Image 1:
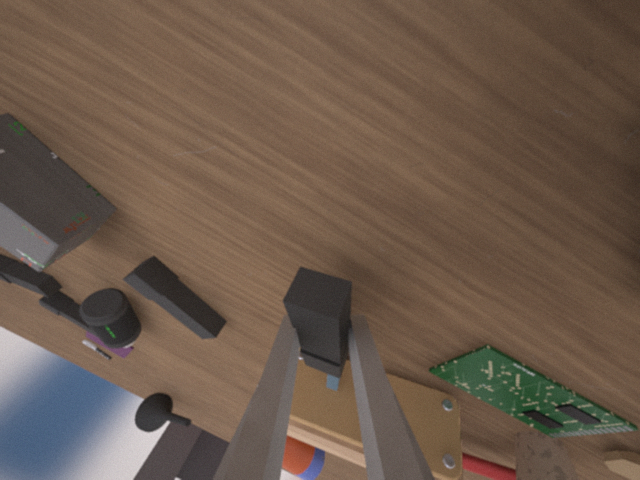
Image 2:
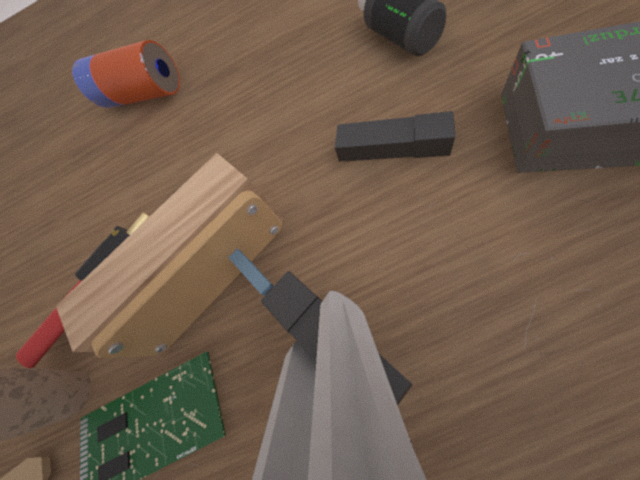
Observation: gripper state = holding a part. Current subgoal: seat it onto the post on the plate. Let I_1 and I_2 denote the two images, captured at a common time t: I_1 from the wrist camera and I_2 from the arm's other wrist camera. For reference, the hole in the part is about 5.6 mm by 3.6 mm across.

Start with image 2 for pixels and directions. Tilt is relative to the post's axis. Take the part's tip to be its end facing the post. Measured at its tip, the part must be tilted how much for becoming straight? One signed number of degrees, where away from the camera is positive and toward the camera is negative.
-9°
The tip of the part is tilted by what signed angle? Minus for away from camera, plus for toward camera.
-9°
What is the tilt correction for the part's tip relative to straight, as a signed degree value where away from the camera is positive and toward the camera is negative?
-9°
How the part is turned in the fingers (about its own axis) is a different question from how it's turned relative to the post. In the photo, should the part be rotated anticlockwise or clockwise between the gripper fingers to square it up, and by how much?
It should be rotated 21° anticlockwise between the fingers.
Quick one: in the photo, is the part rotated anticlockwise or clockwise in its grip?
It's rotated clockwise in its grip.
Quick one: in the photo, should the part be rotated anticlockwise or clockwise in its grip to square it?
It should be rotated anticlockwise in its grip.
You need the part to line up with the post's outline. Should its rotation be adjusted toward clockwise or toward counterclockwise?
It should be adjusted toward counterclockwise.
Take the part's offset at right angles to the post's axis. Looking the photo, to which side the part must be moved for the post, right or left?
Left
